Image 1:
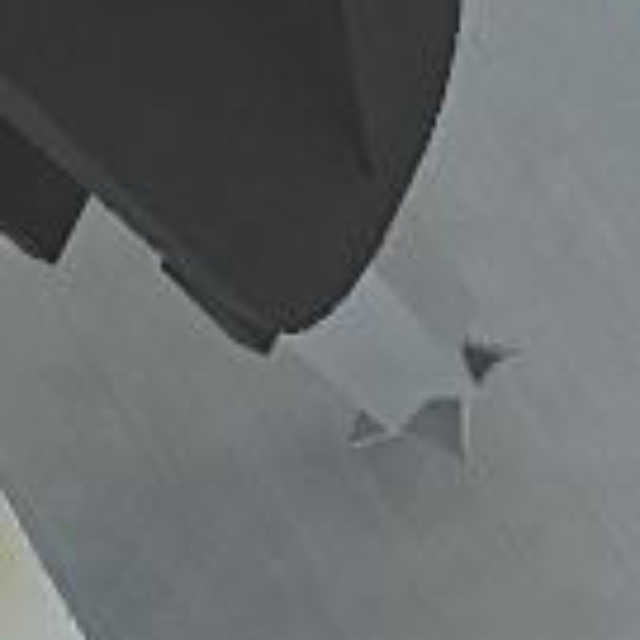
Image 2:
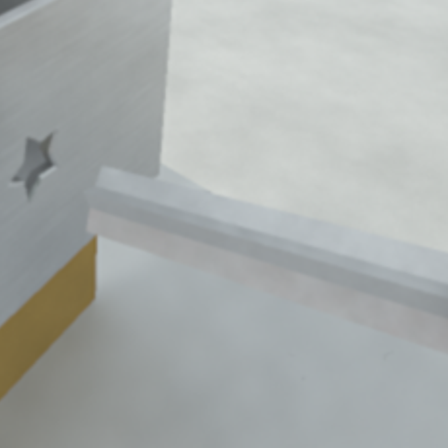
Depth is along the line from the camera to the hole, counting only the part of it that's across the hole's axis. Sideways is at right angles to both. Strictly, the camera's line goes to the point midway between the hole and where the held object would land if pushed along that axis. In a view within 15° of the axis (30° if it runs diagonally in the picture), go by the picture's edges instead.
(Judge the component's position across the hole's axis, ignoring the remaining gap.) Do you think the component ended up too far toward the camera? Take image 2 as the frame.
Yes

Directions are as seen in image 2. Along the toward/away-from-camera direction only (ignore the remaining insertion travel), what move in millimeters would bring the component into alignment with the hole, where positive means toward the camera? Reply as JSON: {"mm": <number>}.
{"mm": -1.8}

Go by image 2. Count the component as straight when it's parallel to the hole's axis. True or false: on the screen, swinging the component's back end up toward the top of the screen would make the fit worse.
True

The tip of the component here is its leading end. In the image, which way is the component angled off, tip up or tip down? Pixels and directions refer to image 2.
Tip down

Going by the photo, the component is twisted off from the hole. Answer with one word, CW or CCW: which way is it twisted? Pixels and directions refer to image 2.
CCW

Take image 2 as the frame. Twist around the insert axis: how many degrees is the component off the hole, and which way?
25°, counterclockwise

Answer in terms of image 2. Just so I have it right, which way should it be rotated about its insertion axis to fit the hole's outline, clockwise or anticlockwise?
Clockwise
